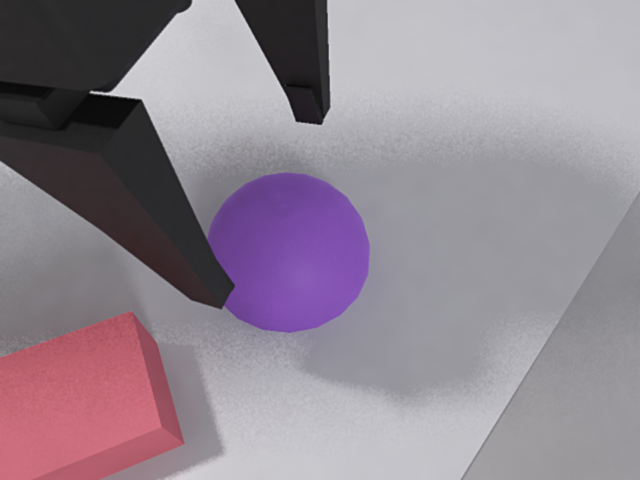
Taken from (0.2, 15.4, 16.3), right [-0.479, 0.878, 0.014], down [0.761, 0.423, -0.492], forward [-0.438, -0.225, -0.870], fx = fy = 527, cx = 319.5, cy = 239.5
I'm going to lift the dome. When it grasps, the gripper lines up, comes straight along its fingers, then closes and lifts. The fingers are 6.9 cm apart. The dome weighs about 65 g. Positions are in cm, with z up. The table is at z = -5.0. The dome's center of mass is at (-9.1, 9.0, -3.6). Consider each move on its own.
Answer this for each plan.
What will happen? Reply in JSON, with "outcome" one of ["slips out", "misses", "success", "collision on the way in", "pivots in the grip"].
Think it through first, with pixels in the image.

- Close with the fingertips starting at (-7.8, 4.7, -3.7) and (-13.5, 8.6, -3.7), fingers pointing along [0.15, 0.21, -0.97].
Open fingertips: (189, 222) and (328, 166)
Their height above the table: 1.3 cm
Way in: clear.
The fingers overlap it by 1.3 cm from their tips.
They meet a corner or a slope.
That's too steep for friction to hold.
Answer: {"outcome": "slips out"}

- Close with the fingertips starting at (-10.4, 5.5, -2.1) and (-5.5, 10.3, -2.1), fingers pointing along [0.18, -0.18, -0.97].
Open fingertips: (231, 165) and (268, 308)
Their height above the table: 2.9 cm
Way in: clear.
The fingers overlap it by 0.9 cm from their tips.
They meet a corner or a slope.
That's too steep for friction to hold.
Answer: {"outcome": "slips out"}
